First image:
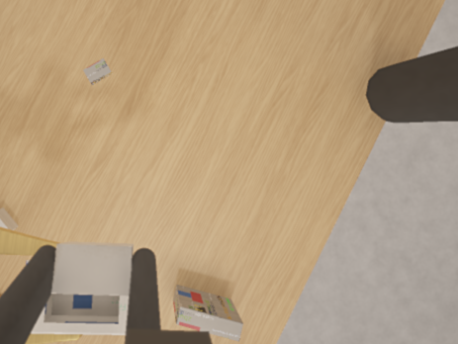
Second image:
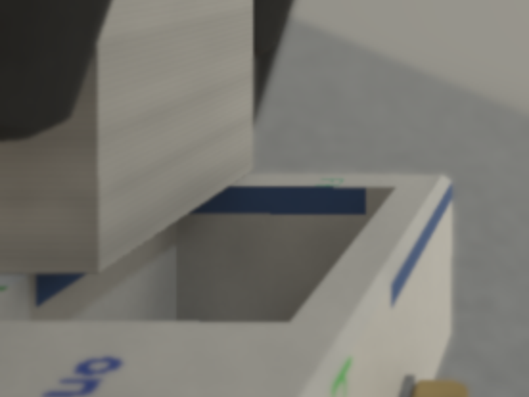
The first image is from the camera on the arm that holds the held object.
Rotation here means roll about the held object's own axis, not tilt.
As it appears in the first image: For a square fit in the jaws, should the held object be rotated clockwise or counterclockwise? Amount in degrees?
0 deg

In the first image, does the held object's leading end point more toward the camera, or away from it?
Away
